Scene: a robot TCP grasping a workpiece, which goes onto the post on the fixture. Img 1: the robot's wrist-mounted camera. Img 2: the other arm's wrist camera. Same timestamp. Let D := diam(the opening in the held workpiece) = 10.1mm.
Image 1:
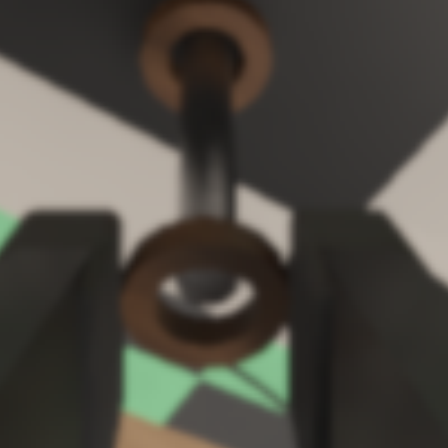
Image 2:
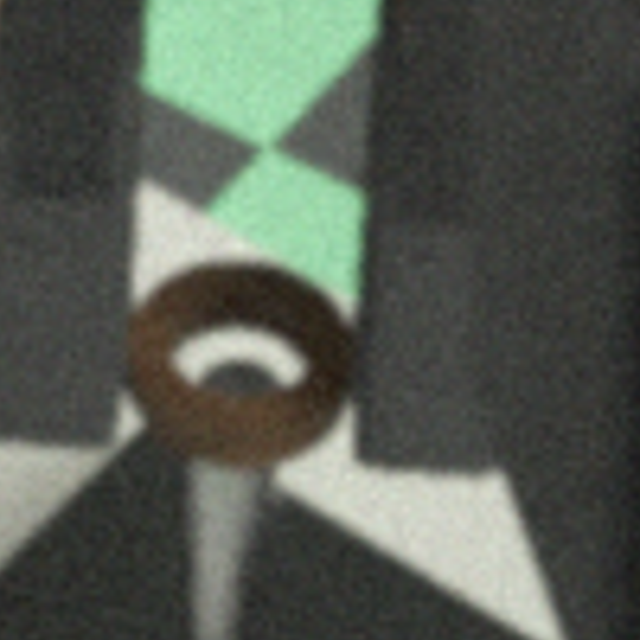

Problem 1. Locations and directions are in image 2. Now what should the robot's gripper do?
It's lined up and straight, so guide it straight on.
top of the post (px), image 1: [207, 282]
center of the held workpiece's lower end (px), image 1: [205, 279]
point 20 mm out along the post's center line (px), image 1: [208, 430]
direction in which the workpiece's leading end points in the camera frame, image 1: [0.01, -0.65, 0.76]
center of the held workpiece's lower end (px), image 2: [238, 383]
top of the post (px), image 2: [240, 391]
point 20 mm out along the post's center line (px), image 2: [253, 204]
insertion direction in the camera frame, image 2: [0.00, 0.73, 0.68]
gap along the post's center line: 0 mm
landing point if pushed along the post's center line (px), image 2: [238, 384]
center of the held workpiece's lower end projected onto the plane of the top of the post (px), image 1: [205, 277]
